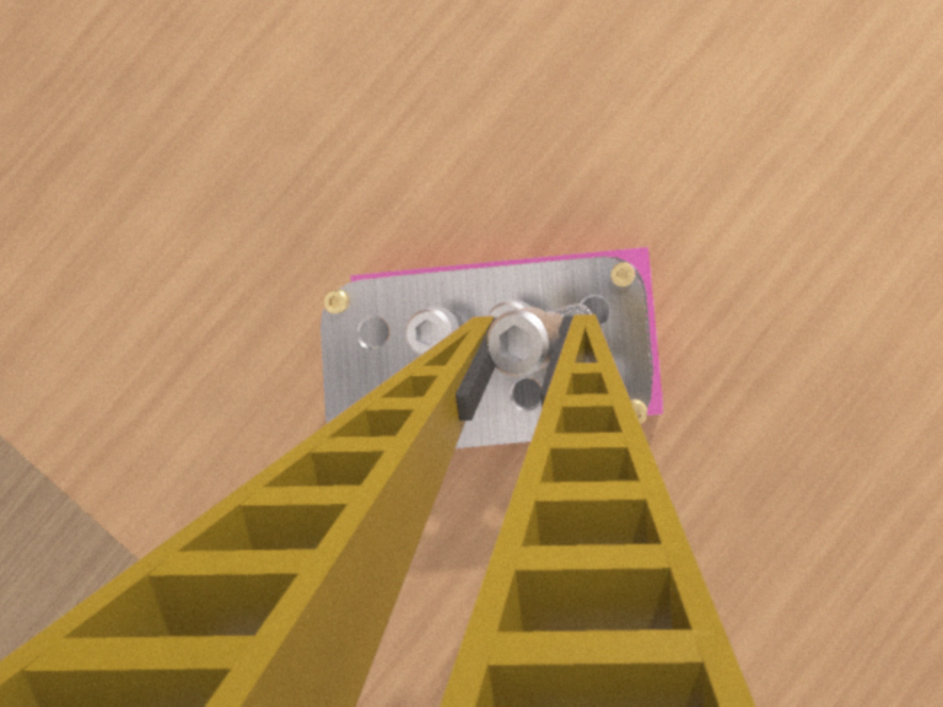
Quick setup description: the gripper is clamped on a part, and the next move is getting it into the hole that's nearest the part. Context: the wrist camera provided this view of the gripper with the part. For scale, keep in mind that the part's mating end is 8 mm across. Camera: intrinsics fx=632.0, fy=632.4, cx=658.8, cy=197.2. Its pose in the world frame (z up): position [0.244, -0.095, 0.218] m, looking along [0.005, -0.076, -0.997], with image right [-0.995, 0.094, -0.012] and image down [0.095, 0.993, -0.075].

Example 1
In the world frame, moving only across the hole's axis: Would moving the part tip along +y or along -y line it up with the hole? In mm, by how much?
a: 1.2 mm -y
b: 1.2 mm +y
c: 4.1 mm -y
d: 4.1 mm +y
b
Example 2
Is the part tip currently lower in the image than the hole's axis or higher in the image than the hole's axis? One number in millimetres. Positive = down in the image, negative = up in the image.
-1.2
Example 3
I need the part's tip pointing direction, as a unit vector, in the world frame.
[-0.19, 0.01, -0.98]
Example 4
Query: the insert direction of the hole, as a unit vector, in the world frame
[0.00, 0.00, -1.00]
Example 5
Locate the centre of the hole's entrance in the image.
[594, 311]
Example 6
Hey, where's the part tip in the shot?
[577, 320]
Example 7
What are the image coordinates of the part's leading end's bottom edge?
[577, 336]
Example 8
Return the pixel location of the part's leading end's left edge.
[562, 319]
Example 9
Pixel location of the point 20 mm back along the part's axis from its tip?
[546, 332]
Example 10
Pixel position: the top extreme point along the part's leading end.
[577, 304]
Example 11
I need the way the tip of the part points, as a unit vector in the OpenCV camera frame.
[0.21, 0.06, 0.98]
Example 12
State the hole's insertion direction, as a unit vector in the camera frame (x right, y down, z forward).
[0.01, 0.07, 1.00]
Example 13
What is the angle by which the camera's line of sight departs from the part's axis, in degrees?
20
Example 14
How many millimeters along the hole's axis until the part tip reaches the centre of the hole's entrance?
Unclear from nearly end-on: probably 18 to 37 mm. A look from the side would help.
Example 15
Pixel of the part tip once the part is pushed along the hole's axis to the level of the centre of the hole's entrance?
[592, 307]
